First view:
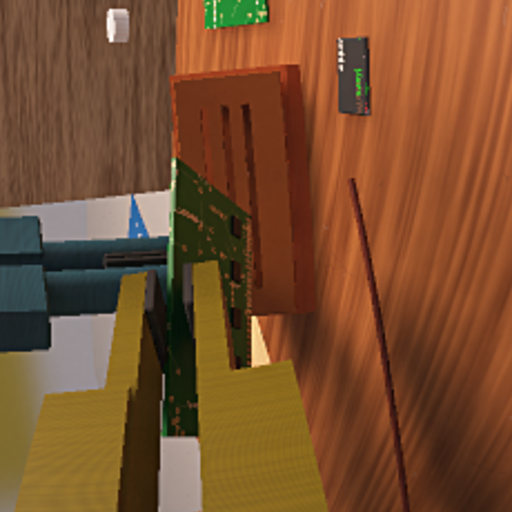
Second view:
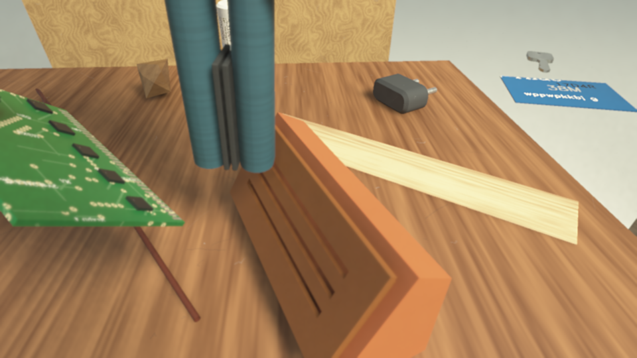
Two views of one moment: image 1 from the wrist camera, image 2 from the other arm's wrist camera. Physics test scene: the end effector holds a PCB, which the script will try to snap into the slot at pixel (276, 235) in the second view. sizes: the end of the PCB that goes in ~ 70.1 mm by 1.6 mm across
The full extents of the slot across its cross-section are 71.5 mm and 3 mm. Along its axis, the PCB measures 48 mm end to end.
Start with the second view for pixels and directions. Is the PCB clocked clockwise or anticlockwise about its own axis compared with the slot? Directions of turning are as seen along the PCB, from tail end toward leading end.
Anticlockwise
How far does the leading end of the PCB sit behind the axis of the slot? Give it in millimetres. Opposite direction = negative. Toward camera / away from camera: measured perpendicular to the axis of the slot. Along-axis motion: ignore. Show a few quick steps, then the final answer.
Leading end at (119, 163), slot at (276, 235)
Gap along the axis ≈ 50.5 mm
Pushed straight in, it lands at (249, 187)
Its miss has a component of 34.7 px away from the viewer
Scale that way ≈ 1.25 px/mm
Offset = 34.7 / 1.25 = 27.8 mm
=> 27.8
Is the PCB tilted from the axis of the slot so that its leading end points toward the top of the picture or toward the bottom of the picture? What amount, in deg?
1° up
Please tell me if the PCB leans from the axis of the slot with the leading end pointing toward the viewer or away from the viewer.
Away
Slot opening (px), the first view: (253, 197)
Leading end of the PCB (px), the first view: (249, 322)
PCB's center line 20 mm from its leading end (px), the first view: (221, 311)
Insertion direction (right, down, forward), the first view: [0.21, -0.02, 0.98]
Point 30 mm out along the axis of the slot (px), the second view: (196, 227)
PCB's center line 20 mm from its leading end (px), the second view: (62, 151)
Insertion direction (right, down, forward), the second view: [0.77, 0.18, 0.61]
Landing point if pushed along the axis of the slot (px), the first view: (261, 279)
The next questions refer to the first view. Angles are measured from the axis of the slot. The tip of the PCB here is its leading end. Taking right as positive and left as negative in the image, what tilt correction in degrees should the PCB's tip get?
-19°
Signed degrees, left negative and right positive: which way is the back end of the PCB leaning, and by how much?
-19°
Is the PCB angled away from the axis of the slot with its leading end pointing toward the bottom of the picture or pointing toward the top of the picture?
Down
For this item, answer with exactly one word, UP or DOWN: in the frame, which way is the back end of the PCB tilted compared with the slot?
UP
